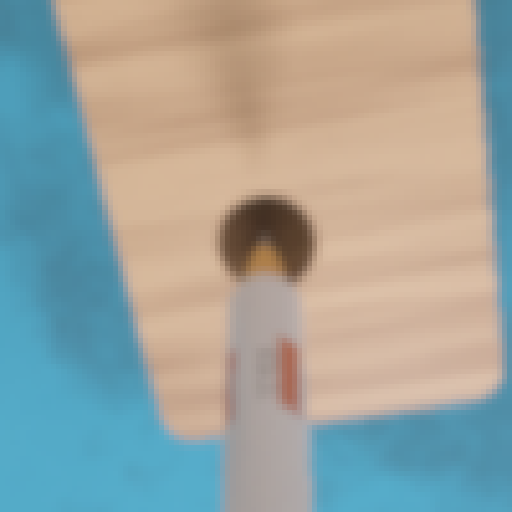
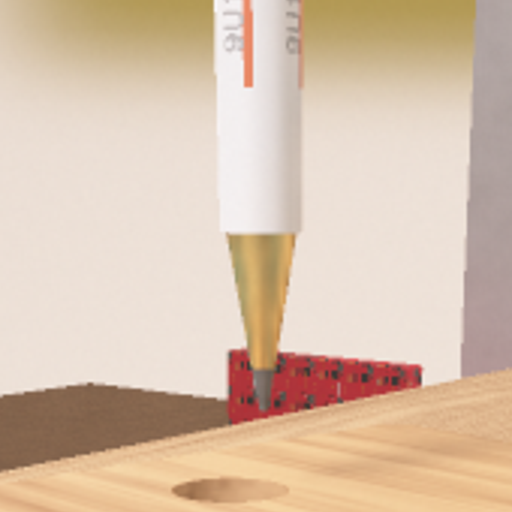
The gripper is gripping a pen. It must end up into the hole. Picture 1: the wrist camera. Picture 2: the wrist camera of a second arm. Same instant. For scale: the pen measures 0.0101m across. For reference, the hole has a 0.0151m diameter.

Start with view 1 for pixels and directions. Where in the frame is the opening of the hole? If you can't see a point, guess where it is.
(267, 244)

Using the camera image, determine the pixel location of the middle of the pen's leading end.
(264, 237)

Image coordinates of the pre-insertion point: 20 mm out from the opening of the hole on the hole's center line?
(264, 304)

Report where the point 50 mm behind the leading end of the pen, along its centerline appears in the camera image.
(266, 421)

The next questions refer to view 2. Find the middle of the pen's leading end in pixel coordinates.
(263, 410)

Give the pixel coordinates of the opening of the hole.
(230, 489)

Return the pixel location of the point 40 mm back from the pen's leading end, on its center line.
(259, 69)

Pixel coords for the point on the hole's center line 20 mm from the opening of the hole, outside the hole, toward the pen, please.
(228, 330)

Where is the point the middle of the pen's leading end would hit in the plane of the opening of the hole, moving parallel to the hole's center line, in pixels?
(264, 485)

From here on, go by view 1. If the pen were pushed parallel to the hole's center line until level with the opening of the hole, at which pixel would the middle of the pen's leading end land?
(265, 210)

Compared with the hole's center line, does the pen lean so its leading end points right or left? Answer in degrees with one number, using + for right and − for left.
-1

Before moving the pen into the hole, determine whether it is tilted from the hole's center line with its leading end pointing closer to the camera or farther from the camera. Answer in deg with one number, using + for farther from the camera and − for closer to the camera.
-1

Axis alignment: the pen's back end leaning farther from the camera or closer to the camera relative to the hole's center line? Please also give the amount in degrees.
Farther, 1 deg

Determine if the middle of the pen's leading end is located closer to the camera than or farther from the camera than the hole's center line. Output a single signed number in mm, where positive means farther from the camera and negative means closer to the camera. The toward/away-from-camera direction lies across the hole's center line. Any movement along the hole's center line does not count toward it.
-5.2

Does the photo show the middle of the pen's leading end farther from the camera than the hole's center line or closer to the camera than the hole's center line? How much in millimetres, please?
Closer, 5.2 mm

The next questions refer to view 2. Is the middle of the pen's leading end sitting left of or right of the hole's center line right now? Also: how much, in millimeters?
Right, 4.4 mm

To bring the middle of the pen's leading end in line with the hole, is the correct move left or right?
Left

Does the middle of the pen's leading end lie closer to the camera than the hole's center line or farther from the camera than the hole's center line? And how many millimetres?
Farther, 2.8 mm
